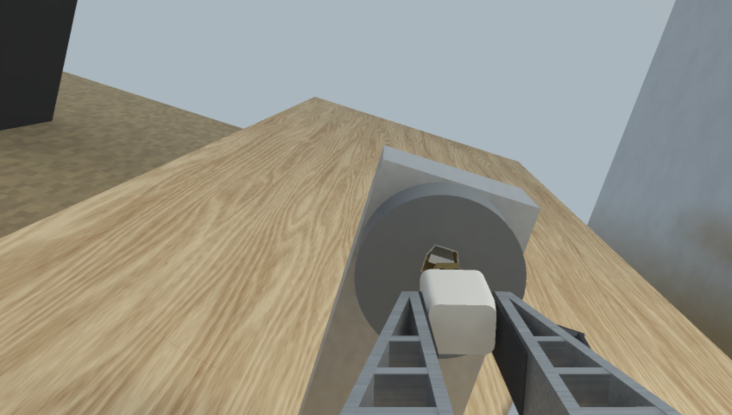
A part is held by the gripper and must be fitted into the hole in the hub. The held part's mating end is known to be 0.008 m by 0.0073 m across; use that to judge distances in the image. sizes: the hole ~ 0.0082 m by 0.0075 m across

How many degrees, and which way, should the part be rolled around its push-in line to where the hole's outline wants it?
17° clockwise.
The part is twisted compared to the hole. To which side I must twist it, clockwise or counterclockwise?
Clockwise
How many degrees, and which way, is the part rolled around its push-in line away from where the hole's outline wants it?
17° counterclockwise.
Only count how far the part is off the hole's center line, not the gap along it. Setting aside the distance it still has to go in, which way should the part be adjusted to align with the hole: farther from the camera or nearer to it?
Nearer
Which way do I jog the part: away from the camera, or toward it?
toward
